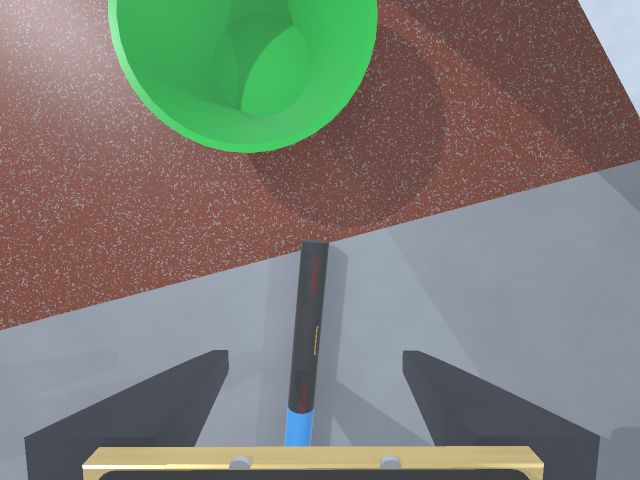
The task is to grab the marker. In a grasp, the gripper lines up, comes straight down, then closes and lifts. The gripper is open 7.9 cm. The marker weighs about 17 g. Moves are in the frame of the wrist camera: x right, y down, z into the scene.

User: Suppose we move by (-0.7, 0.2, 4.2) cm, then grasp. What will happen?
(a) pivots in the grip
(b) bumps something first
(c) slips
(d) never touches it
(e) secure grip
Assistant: e

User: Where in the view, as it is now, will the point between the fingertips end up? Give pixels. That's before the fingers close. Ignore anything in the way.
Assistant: (304, 334)
